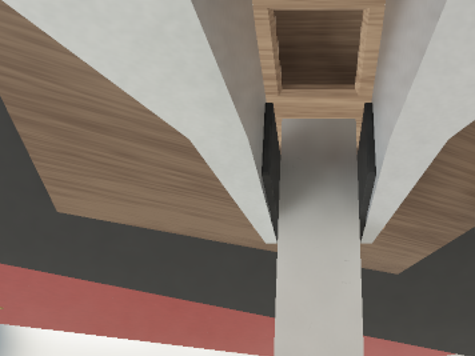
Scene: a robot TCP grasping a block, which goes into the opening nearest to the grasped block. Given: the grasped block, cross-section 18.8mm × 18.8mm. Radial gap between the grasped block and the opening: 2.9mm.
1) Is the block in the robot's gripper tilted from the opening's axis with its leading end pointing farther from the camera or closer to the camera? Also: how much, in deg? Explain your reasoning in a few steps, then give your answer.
Leading end at [318, 144]
50 mm back along its center line: [318, 316]
If it were straight, that would be at [318, 316]
The difference has a component of 0.0 px farther from the camera
At about 1.15 px/mm, that's 0.0 / 1.15 = 0.0 mm
Its rear end leans asin(0.0 / 50) = 0° that way
Answer: 0 degrees

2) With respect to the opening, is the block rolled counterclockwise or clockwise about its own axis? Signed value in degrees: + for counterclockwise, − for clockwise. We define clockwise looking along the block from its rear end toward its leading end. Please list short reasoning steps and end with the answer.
Across its leading end, its midline runs from [285, 144] to [352, 144]
Matched to the opening, that would run from [285, 144] to [352, 144]
So it's rolled about 0°
Answer: 0

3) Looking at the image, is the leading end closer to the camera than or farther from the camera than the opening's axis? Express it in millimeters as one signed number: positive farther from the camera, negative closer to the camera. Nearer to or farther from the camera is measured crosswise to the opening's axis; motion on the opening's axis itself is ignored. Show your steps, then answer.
Leading end at [318, 144], opening at [318, 57]
Gap along the axis ≈ 32.2 mm
Pushed straight in, it lands at [319, 57]
Its miss has a component of 0.4 px closer to the camera
Scale that way ≈ 3.19 px/mm
Offset = 0.4 / 3.19 = 0.1 mm
Answer: -0.1
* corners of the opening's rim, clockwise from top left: [273, 13], [364, 13], [355, 92], [282, 92]
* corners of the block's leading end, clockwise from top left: [281, 117], [355, 117], [349, 167], [288, 167]
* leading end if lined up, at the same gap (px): [318, 145]
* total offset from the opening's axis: 0.2 mm
